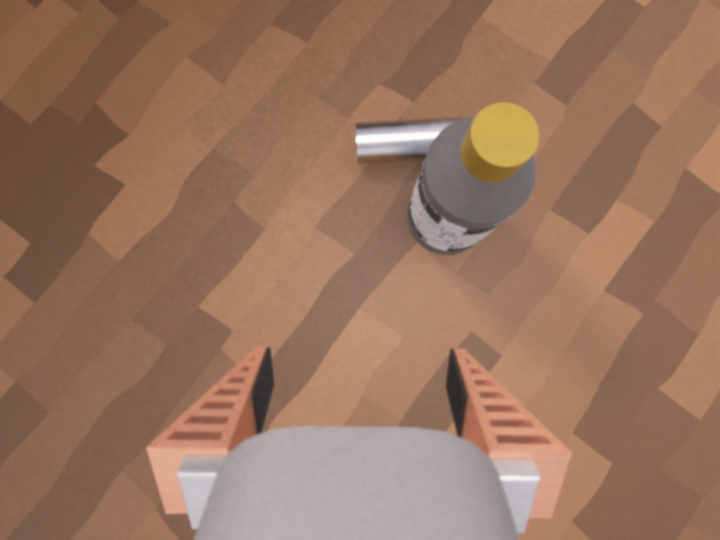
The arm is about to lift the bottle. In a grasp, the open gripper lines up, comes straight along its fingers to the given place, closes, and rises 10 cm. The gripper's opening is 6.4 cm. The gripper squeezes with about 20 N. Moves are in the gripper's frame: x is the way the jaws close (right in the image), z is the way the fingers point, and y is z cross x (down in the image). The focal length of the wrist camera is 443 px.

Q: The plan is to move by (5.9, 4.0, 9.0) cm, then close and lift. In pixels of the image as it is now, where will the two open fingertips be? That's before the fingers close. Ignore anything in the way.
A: (407, 323) and (516, 324)

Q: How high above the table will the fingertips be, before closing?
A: 3.7 cm

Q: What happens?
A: The fingers miss it, and close on air.

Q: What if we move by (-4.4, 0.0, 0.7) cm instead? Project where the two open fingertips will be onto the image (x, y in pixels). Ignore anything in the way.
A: (162, 352) and (329, 354)

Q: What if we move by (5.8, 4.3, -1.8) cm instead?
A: (428, 490) and (600, 492)

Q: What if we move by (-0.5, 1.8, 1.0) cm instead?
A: (270, 385) and (427, 387)

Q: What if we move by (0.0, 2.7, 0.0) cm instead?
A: (278, 420) and (441, 422)

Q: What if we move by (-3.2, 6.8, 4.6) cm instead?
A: (239, 411) and (360, 413)

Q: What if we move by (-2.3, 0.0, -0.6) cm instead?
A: (206, 375) and (386, 377)

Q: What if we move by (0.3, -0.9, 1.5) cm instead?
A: (284, 322) and (450, 324)

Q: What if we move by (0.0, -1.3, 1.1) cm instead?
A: (275, 320) and (445, 322)
